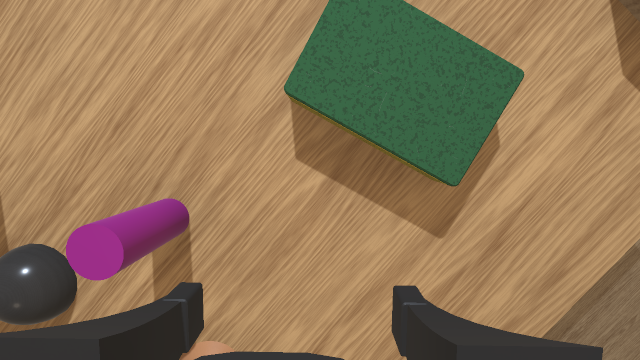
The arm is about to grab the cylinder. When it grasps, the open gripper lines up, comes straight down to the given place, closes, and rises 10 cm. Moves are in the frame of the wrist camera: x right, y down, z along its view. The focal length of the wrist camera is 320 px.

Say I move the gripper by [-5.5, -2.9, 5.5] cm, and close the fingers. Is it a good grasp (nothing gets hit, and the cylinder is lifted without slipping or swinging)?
No.

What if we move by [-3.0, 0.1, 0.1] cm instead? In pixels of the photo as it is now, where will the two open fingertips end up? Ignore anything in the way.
[127, 306] and [314, 309]

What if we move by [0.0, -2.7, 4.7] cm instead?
[235, 222] and [372, 224]

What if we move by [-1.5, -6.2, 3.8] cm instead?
[200, 155] and [344, 157]

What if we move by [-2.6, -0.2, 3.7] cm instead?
[178, 274] and [323, 276]
